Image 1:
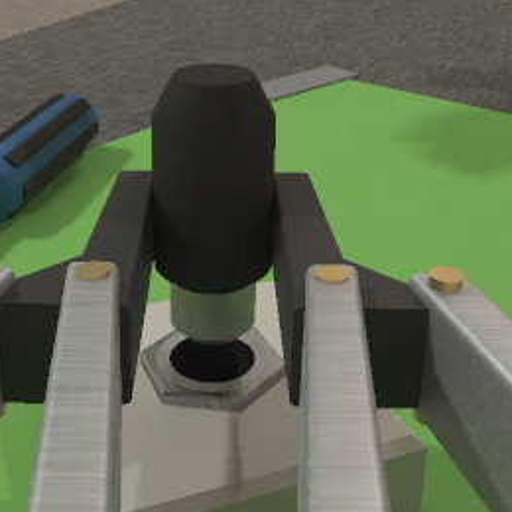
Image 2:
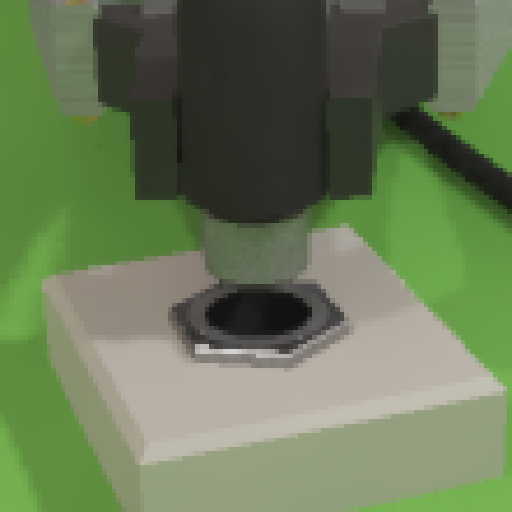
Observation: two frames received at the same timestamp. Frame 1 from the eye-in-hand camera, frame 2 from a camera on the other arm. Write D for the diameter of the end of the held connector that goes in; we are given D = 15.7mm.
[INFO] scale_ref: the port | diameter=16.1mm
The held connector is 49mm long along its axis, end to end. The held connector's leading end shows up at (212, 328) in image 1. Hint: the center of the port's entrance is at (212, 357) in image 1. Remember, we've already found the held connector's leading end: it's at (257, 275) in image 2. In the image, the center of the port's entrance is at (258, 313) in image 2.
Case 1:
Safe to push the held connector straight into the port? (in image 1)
Yes. It's lined up and straight, so push it straight in.
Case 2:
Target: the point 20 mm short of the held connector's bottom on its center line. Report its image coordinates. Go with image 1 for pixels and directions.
(213, 231)
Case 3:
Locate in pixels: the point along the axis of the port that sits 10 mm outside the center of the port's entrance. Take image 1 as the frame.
(212, 311)
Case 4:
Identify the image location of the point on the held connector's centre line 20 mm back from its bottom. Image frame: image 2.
(254, 150)
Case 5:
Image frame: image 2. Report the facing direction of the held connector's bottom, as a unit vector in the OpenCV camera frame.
[0.03, 0.90, 0.44]
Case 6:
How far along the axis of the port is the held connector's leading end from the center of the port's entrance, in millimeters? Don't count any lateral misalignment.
6.3 mm
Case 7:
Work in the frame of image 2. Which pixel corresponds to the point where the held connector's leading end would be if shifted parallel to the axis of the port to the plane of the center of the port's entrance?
(258, 313)
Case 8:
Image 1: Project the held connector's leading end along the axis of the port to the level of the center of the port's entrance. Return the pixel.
(212, 357)
